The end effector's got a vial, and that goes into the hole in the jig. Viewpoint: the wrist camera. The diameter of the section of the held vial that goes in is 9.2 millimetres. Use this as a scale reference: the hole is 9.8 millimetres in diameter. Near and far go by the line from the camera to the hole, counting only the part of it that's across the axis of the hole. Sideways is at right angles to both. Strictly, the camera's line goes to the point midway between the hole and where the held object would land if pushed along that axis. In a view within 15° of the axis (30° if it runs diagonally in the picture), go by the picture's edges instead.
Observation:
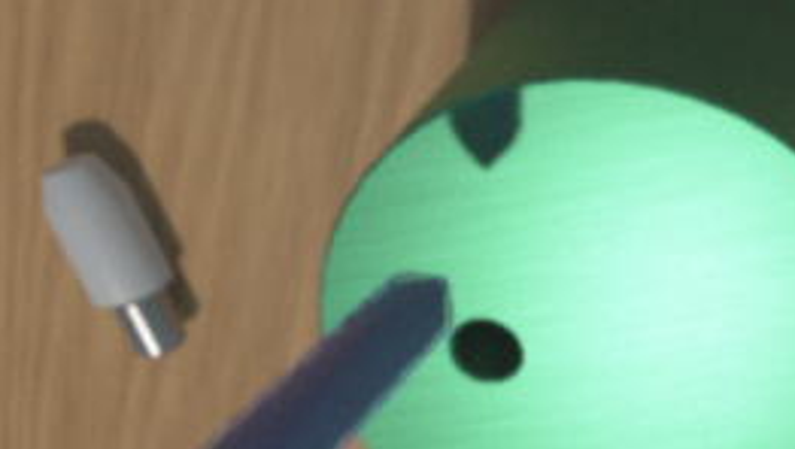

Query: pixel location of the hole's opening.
(486, 351)
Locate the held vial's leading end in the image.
(440, 283)
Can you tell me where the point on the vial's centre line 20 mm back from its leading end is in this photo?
(375, 349)
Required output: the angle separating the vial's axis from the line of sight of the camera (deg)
30 degrees
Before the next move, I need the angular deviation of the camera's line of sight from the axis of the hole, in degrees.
34 degrees
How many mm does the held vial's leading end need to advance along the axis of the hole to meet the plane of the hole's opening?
16.9 mm
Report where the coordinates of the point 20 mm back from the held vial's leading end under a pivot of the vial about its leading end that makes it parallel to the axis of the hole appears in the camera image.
(387, 367)
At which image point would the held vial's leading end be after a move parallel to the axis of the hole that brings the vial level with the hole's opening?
(477, 226)
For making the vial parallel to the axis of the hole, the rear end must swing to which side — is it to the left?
No
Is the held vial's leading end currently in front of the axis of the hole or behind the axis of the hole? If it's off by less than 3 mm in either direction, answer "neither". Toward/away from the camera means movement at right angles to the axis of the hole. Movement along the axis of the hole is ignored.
In front
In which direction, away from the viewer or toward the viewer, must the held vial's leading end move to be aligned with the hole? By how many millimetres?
Away, 17.1 mm
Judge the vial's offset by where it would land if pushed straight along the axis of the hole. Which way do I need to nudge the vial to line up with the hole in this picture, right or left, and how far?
Right, 9.3 mm
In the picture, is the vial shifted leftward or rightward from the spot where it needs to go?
It's shifted leftward.
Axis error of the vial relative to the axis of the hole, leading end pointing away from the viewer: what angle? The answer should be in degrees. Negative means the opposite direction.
4
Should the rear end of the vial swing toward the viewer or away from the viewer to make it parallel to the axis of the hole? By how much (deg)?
Away, 4 degrees
